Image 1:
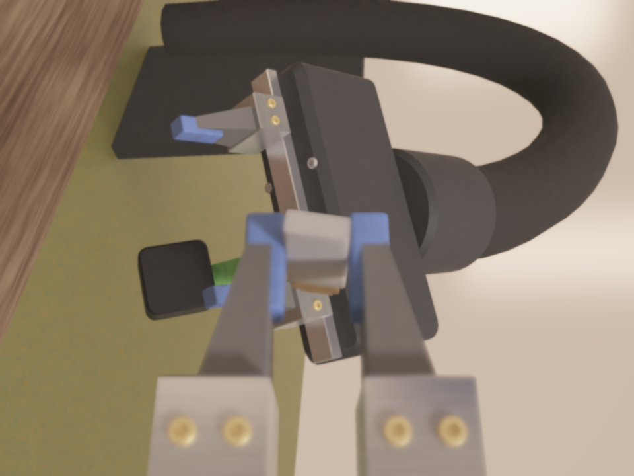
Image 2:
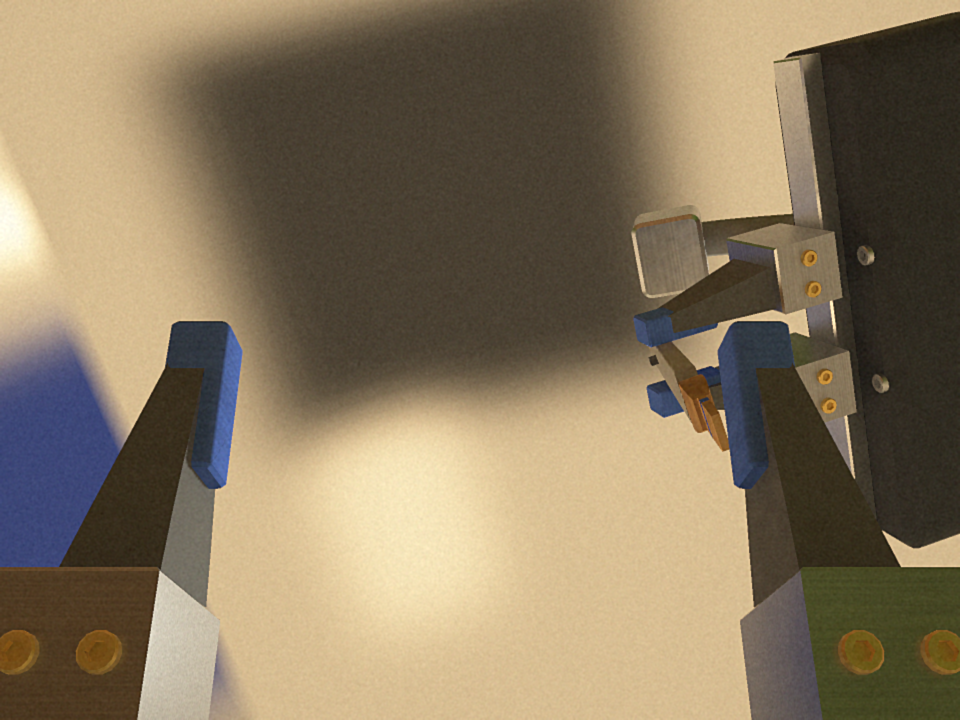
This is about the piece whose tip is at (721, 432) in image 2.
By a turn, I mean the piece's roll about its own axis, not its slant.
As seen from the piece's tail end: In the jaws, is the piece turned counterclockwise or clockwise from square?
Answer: Clockwise
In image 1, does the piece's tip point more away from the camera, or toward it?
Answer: Away
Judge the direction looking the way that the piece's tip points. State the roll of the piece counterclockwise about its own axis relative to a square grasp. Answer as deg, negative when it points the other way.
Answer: -8
